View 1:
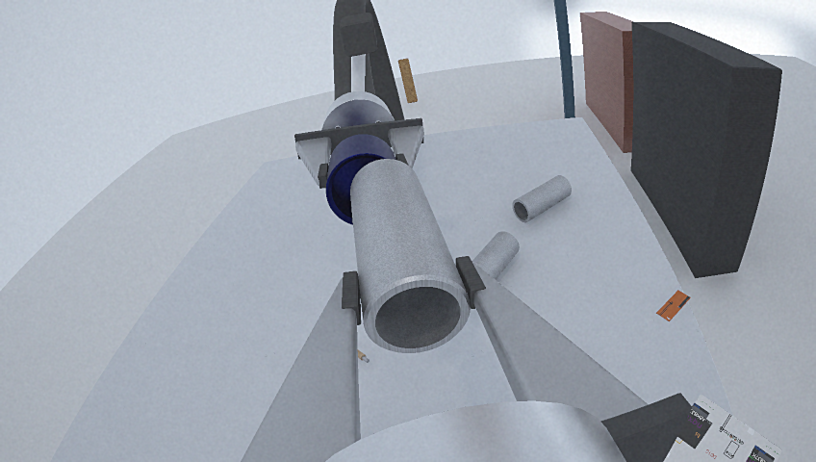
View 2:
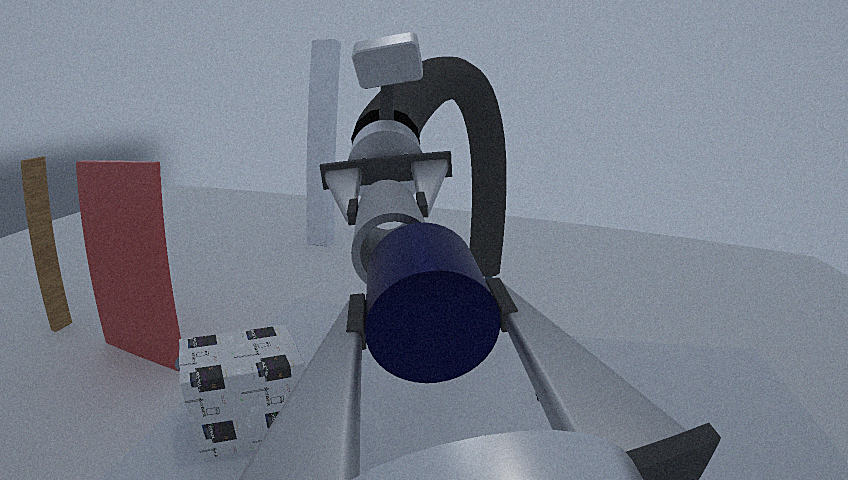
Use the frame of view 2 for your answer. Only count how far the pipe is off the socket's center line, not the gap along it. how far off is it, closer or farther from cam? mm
closer, 4.4 mm
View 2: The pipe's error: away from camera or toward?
Toward the camera.
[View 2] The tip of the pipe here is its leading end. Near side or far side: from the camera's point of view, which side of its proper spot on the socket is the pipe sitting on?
Near side
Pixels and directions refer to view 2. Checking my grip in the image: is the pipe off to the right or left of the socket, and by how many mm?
Left, 10.6 mm
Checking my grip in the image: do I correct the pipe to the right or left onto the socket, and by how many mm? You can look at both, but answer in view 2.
Right, 10.6 mm
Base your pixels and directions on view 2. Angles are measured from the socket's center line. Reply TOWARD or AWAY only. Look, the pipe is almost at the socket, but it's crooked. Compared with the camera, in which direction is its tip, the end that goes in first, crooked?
TOWARD
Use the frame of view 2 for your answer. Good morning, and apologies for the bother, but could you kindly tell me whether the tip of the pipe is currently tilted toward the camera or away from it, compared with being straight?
Toward
